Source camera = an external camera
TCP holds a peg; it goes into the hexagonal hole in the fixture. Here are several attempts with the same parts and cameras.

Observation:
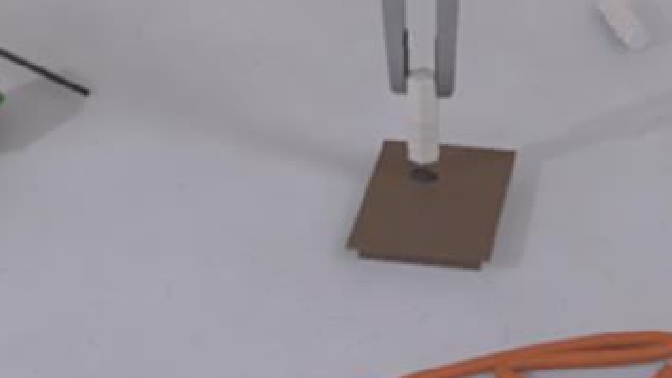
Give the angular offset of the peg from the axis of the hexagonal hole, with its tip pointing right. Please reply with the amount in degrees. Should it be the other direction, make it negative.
0
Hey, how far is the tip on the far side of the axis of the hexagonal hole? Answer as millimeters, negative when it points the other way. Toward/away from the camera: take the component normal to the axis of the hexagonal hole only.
0.0
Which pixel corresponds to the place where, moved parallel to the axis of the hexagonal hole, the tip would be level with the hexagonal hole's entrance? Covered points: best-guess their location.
(424, 175)

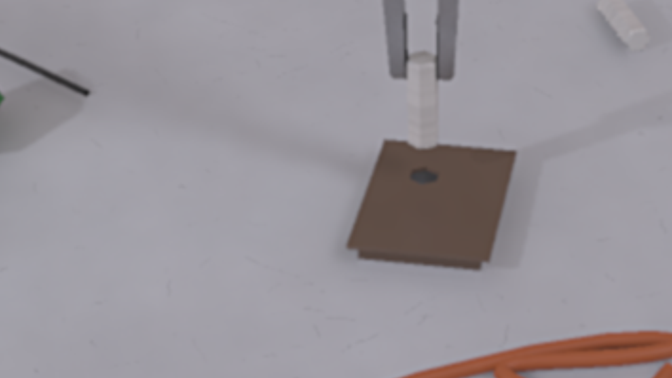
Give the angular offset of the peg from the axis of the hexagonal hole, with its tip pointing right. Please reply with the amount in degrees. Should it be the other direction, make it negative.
0
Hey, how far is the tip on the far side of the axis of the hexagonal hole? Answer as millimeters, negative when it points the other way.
0.0
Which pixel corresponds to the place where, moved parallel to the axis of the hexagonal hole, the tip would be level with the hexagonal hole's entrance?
(424, 175)

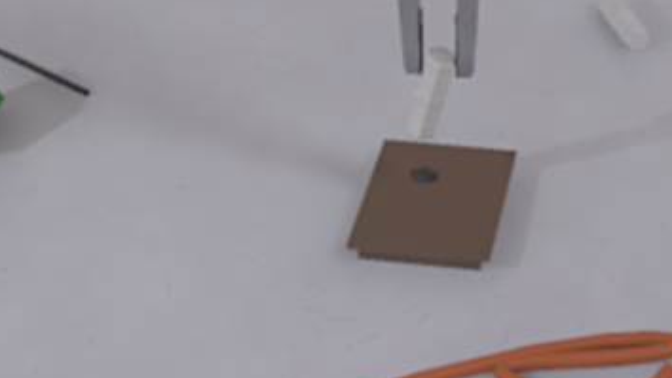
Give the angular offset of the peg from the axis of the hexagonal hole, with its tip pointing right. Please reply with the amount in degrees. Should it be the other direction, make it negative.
-13
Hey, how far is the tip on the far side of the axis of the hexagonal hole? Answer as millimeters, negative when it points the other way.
-5.3
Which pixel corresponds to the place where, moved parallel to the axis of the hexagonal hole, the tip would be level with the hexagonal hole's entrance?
(421, 183)
